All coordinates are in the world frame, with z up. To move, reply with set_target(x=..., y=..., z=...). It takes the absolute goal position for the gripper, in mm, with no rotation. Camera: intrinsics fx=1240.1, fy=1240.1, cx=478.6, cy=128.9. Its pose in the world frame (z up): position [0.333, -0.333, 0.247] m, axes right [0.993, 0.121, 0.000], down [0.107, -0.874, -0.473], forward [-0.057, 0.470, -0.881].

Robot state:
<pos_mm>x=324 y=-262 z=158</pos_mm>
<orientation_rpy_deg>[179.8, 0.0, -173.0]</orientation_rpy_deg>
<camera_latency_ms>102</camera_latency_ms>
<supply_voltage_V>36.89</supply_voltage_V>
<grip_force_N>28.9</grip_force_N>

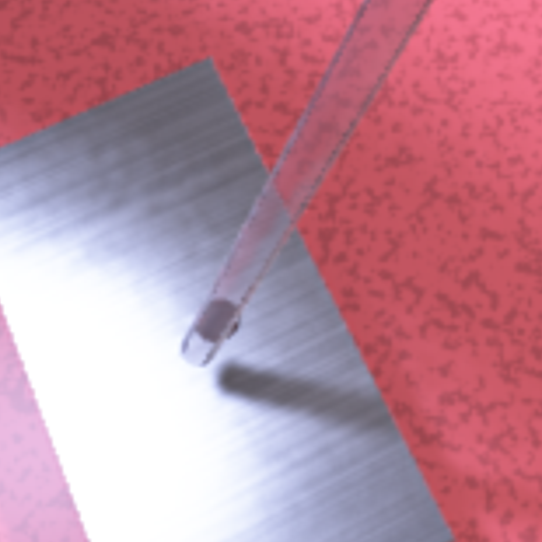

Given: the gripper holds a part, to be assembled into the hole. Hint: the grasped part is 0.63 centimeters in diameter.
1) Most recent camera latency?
102 ms
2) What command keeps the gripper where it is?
set_target(x=324, y=-262, z=158)
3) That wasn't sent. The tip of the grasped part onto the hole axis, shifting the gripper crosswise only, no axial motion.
set_target(x=324, y=-253, z=158)
